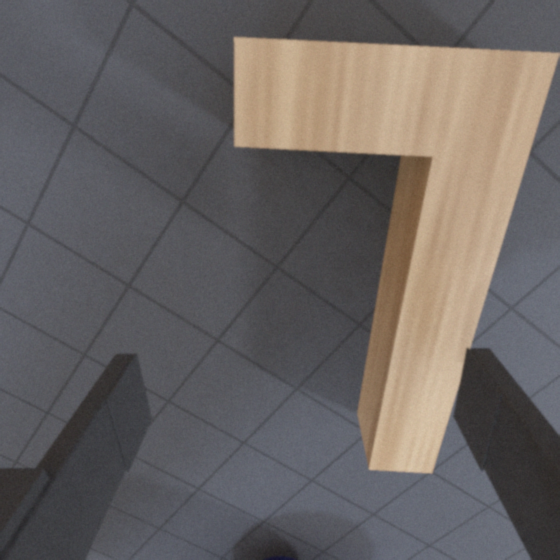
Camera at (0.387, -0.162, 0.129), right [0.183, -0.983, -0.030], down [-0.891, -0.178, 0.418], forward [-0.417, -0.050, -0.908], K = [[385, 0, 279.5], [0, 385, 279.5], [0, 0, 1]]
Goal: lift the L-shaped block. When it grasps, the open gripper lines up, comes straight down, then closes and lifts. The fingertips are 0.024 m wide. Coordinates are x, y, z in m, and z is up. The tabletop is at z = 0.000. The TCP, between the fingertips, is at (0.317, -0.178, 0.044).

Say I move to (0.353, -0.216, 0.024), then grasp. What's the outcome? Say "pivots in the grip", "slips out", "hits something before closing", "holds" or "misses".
holds

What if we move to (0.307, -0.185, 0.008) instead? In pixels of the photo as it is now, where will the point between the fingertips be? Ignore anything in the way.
(310, 345)

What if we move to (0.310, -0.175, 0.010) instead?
(286, 339)

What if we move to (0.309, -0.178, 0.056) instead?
(293, 440)

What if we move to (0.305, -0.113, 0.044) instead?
(64, 381)

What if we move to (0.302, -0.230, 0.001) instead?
(416, 366)

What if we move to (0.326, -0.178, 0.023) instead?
(303, 319)

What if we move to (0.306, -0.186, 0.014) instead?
(313, 359)
